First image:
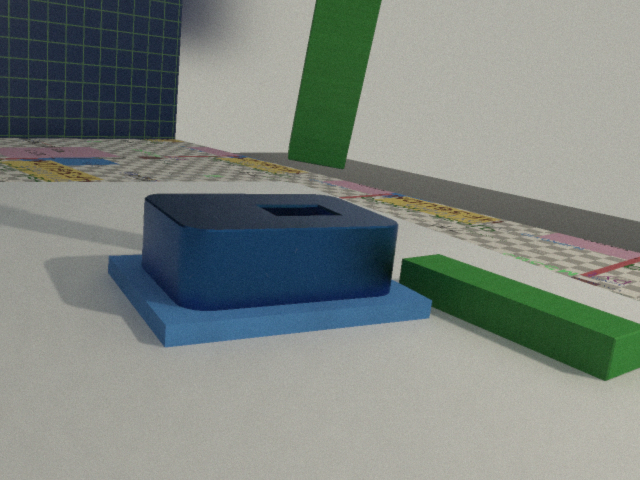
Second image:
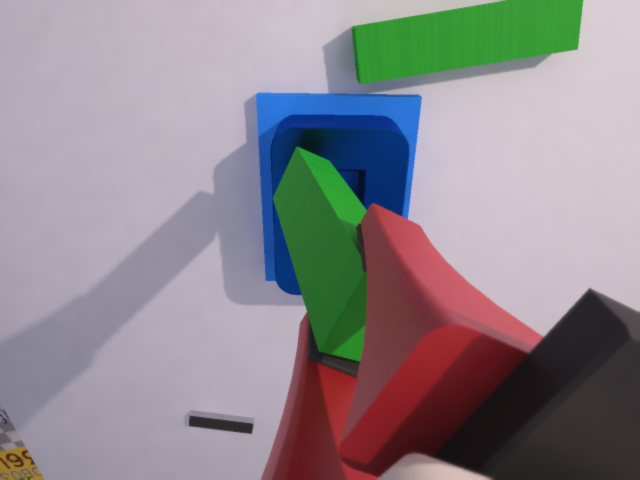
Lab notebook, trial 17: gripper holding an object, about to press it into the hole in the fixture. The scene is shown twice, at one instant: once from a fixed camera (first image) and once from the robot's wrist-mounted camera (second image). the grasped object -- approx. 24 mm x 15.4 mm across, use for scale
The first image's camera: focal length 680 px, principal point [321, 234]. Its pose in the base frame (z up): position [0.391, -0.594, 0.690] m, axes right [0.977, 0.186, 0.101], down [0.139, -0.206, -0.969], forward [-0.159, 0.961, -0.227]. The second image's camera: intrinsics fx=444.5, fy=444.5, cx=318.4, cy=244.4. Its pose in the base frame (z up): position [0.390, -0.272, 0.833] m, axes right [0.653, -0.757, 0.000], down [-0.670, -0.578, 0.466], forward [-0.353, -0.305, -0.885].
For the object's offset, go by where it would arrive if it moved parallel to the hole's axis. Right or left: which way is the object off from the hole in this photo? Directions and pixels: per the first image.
It's off to the right.
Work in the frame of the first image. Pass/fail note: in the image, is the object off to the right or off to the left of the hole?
Off to the right
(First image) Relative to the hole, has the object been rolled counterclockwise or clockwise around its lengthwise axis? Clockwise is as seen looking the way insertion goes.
clockwise
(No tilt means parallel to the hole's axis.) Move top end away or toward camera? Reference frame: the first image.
away
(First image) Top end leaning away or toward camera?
toward
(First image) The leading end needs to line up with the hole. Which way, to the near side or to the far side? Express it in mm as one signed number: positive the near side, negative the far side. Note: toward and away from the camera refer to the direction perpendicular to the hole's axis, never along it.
24.5
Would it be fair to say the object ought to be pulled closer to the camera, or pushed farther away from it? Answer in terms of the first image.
pulled
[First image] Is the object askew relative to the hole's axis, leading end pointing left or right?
left
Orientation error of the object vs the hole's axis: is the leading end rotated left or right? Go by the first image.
left
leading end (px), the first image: [315, 159]
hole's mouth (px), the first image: [298, 209]
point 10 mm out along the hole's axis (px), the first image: [301, 185]
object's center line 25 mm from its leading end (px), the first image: [327, 102]
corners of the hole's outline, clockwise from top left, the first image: [257, 205], [317, 204], [339, 214], [278, 215]
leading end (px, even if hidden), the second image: [300, 178]
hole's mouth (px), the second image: [342, 199]
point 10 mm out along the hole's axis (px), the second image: [343, 207]
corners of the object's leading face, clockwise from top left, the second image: [297, 147], [327, 161], [304, 208], [274, 196]
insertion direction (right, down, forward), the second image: [0.00, -0.47, 0.88]
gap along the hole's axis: 17.8 mm
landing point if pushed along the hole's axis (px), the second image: [302, 165]
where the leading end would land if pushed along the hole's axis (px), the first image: [311, 200]
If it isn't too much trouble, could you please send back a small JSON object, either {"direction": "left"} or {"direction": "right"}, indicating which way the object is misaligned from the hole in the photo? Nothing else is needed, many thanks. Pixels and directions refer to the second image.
{"direction": "left"}
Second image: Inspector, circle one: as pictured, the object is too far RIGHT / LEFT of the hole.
Left
